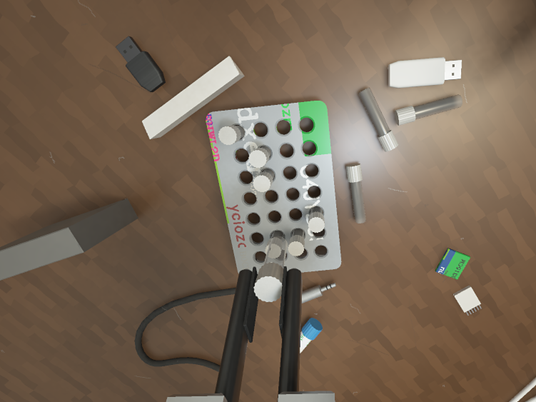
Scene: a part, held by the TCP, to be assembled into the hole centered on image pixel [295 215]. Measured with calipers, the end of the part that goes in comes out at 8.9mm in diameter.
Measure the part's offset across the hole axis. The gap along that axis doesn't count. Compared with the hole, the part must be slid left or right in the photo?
Right

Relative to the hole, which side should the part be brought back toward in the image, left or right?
Right

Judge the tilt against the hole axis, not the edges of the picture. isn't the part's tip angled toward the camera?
no

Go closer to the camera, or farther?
Farther.
